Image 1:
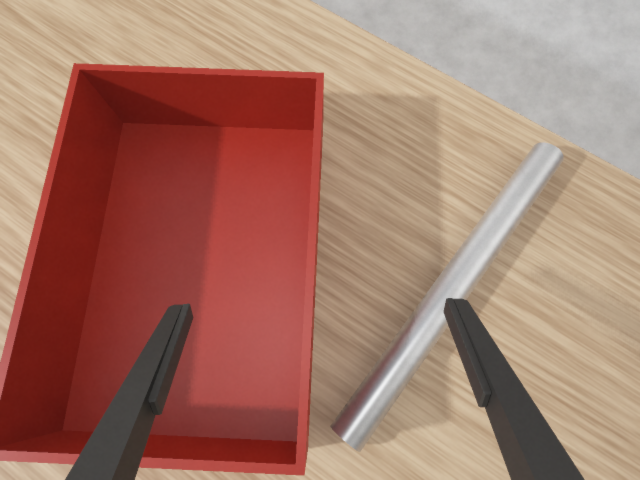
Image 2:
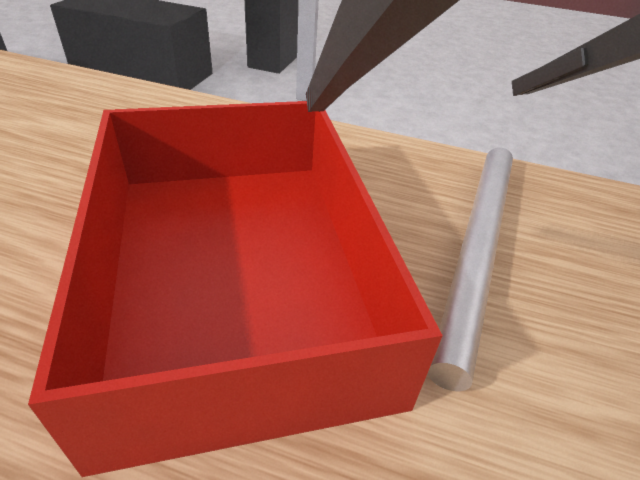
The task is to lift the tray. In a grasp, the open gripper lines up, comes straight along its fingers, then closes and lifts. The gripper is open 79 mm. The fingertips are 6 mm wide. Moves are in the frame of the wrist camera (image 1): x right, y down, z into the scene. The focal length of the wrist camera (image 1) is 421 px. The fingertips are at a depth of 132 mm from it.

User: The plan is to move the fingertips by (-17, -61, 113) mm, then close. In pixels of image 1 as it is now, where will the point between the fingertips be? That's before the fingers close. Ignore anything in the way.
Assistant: (289, 170)

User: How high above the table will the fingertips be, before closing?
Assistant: 31 mm

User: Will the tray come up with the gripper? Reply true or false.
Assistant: true
